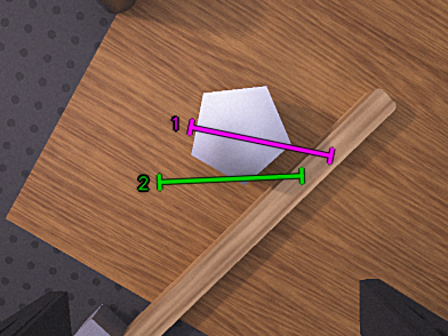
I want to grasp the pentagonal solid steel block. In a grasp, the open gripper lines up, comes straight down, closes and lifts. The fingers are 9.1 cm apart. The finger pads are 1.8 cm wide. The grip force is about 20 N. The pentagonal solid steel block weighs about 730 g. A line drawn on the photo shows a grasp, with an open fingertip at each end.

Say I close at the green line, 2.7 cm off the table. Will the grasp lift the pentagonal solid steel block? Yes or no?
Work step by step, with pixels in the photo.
Open fingertips: [159, 182] and [301, 175]
Way in: clear.
The fingers overlap it by 1.4 cm from their tips.
They meet a corner or a slope.
That's too steep for friction to hold.
Answer: No
